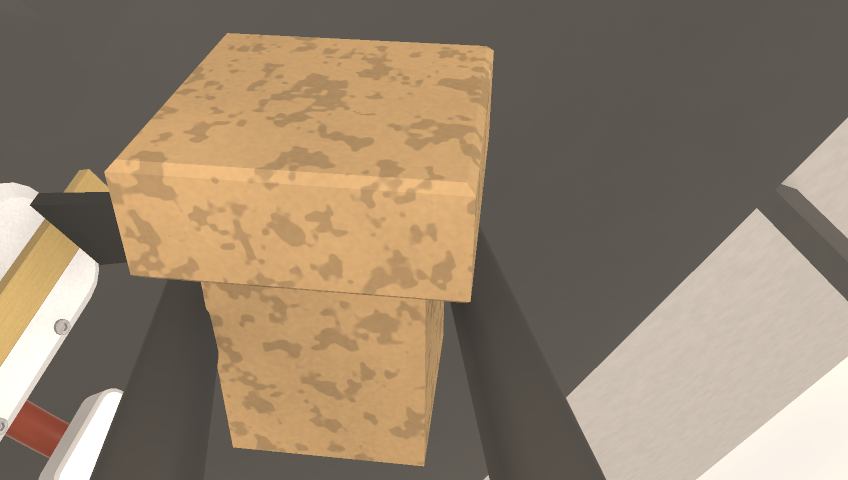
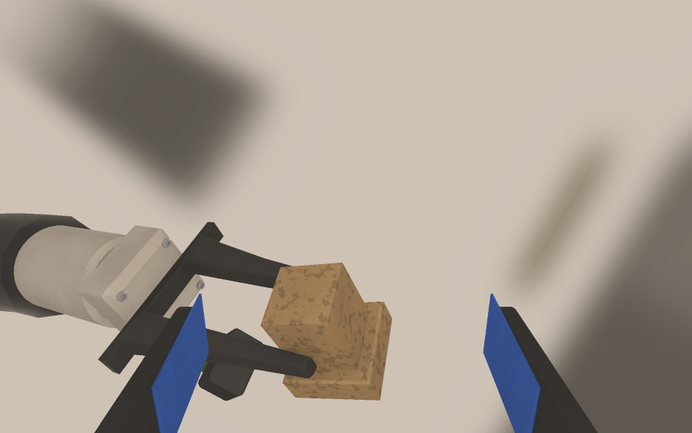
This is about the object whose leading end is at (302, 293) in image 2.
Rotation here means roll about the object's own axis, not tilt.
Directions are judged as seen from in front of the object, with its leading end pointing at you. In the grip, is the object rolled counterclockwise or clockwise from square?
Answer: counterclockwise
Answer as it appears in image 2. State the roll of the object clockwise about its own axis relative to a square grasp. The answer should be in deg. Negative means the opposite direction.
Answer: -14
